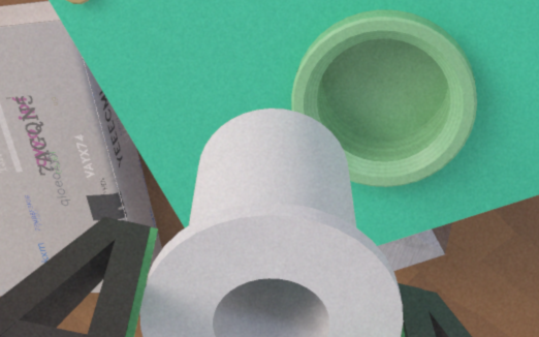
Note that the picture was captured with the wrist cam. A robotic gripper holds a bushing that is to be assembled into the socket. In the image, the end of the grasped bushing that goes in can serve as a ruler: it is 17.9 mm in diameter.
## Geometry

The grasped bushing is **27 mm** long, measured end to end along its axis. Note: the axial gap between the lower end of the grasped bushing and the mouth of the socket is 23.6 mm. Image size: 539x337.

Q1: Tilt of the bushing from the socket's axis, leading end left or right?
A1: left

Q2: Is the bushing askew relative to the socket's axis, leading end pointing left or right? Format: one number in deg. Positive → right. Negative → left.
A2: -8

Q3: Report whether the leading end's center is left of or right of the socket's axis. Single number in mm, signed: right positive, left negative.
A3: -12

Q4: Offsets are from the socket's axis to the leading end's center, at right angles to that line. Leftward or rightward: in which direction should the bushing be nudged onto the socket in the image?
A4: Rightward

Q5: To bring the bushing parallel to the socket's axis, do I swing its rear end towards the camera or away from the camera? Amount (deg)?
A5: 1 deg towards

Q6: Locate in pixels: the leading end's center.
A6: x=273, y=176

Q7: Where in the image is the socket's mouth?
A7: x=382, y=107

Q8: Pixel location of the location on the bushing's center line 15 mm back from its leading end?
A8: x=272, y=249

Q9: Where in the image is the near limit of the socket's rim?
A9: x=397, y=44

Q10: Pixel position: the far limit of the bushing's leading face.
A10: x=263, y=237

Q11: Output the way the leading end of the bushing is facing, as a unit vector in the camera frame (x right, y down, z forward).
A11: [0.01, -0.54, 0.84]

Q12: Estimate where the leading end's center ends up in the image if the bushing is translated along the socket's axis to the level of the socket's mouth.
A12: x=297, y=98

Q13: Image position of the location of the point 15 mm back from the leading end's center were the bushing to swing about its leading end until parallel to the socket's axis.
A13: x=252, y=244

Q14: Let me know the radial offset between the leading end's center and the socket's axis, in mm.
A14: 12

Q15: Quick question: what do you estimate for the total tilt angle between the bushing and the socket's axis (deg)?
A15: 8
